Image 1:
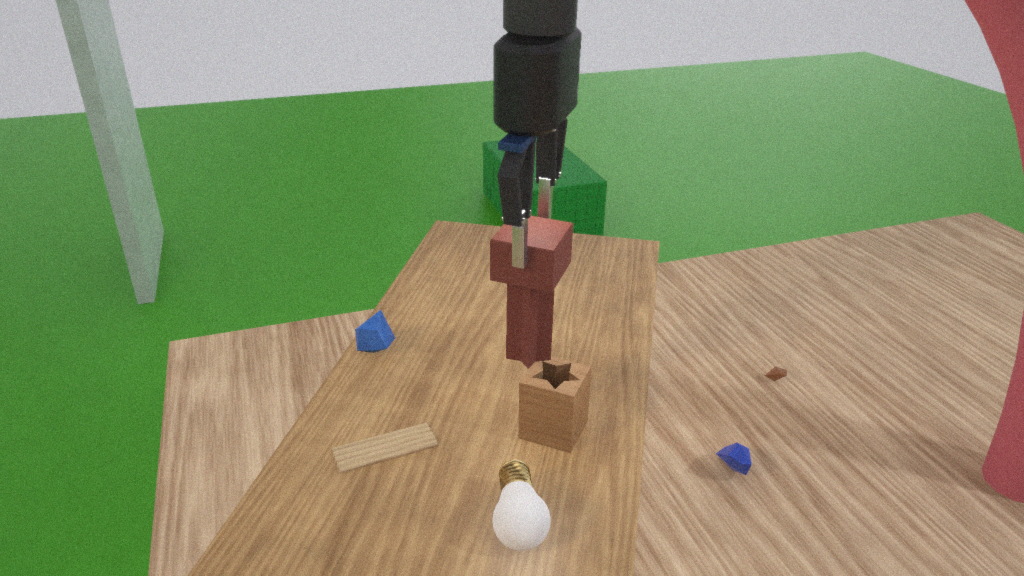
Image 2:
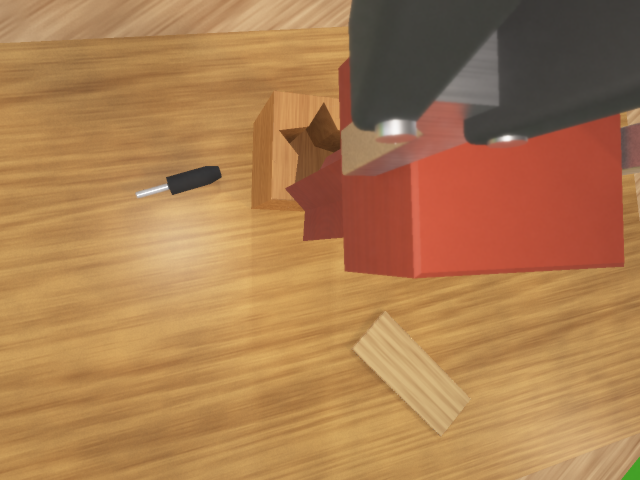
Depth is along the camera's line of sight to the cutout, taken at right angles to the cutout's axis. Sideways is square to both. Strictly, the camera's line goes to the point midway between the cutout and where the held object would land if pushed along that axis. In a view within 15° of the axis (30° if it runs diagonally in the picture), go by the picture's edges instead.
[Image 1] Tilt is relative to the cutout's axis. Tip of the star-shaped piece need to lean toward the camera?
Yes
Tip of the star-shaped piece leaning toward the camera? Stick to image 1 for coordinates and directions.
No
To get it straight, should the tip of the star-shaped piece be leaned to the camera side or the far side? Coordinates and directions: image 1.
Lean it 2° to the camera side.
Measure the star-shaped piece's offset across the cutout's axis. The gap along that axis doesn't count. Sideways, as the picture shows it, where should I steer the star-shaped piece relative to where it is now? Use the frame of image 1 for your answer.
Further right
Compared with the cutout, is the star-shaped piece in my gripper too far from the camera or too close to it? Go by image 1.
It's too far from the camera.
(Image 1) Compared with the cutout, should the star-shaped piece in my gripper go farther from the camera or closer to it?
It should go closer to the camera.
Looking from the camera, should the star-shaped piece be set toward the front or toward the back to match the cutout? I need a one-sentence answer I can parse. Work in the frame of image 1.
It should be set toward the front.
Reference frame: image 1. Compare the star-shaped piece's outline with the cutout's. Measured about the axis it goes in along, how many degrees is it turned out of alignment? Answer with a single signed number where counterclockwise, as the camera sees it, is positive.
+3 degrees
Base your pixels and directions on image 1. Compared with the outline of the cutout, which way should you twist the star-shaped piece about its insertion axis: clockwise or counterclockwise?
Twist it clockwise.
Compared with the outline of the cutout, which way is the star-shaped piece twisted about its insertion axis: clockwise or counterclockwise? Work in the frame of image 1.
It's twisted counterclockwise.
